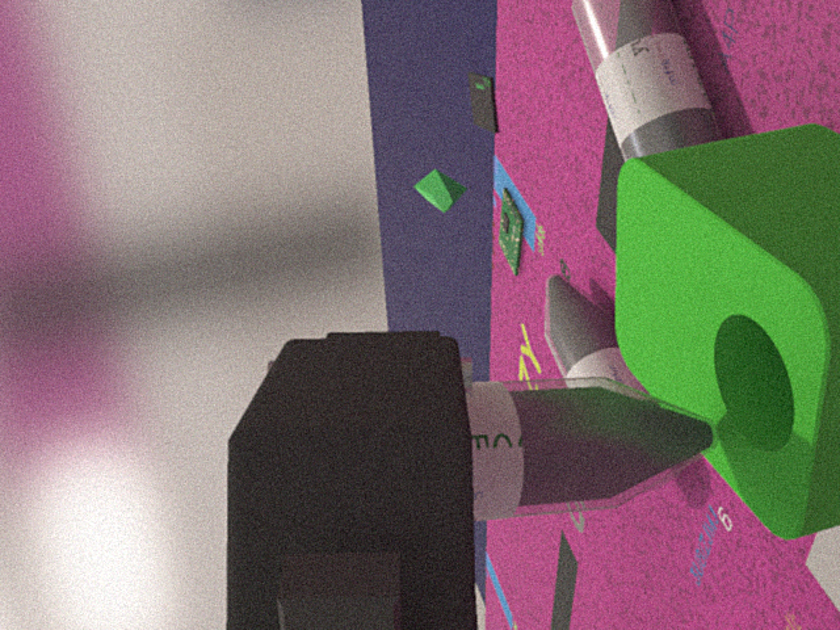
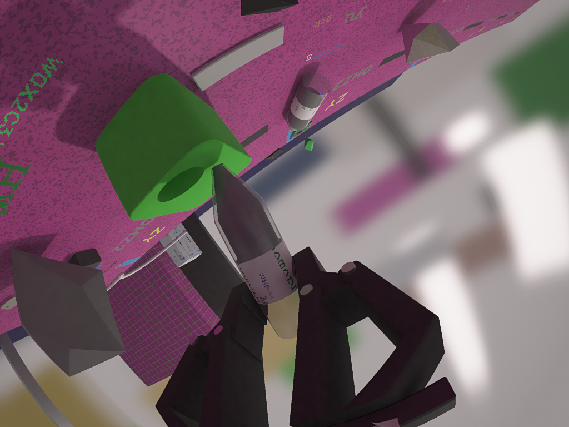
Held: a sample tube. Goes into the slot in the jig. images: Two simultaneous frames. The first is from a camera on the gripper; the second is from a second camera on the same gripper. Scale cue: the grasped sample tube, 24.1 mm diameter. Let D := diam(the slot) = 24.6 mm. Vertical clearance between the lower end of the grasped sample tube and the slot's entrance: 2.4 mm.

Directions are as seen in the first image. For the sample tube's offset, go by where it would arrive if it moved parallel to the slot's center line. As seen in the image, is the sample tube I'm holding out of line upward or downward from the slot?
downward
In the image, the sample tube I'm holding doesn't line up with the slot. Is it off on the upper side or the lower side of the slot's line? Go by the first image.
lower
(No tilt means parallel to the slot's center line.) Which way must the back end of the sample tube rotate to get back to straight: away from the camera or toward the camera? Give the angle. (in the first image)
Away from the camera, 6°
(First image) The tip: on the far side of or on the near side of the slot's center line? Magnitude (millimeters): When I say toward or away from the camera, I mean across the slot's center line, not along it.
Far side, 16.6 mm
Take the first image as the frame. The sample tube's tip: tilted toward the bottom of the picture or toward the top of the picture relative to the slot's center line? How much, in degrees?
Down, 10°
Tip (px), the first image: [709, 434]
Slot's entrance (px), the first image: [751, 383]
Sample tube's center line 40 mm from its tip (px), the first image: [510, 448]
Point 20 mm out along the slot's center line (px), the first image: [646, 409]
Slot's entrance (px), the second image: [181, 184]
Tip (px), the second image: [217, 166]
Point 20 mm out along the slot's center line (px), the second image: [206, 221]
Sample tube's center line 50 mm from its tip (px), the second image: [266, 265]
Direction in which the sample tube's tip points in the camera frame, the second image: [-0.44, -0.89, -0.08]
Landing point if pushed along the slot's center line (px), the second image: [214, 162]
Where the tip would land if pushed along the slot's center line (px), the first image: [721, 431]
